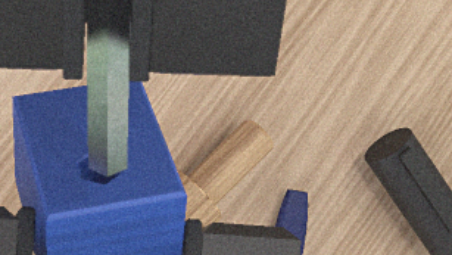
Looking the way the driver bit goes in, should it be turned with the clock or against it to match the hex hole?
Against it
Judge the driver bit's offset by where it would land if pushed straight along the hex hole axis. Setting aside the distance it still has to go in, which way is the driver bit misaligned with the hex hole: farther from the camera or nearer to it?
Nearer
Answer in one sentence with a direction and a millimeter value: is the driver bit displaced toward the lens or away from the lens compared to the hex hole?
It is displaced 3.9 mm toward the lens.
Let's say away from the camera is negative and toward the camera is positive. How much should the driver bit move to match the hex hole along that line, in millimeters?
-3.9 mm
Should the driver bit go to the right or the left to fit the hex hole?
It should go to the left.
